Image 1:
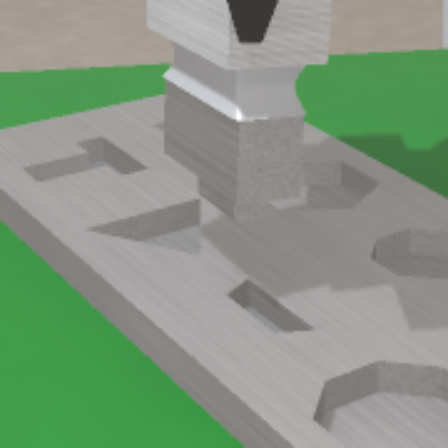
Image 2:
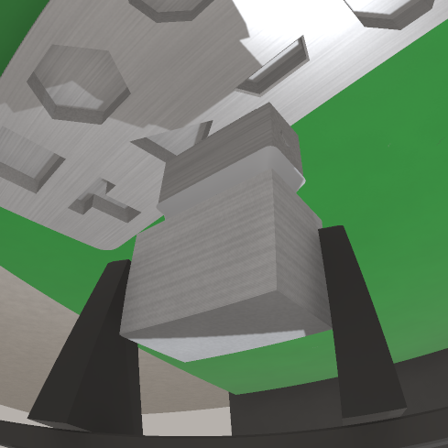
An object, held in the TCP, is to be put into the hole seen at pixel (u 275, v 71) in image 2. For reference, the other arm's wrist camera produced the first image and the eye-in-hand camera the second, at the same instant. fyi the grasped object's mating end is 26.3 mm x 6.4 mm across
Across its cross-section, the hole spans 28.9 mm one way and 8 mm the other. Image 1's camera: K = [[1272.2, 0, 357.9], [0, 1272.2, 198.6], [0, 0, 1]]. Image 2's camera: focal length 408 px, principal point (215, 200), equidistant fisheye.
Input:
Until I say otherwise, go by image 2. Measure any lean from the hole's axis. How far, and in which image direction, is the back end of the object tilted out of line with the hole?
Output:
6° to the left
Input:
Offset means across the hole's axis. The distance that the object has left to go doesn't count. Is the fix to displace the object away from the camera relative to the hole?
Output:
No
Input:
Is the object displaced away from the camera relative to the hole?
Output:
Yes
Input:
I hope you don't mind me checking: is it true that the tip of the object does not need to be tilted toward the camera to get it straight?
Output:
No
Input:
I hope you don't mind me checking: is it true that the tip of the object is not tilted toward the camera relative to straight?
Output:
Yes
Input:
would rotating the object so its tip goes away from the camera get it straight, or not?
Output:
no
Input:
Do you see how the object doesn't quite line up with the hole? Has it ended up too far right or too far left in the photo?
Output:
It's ended up too far left.
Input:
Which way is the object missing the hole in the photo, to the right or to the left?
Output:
It's missing it to the left.
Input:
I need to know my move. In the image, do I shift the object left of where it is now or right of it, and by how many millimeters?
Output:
Right of it, 18.7 mm
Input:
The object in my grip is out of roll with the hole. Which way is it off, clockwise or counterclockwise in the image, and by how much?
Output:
Clockwise, by 6°.
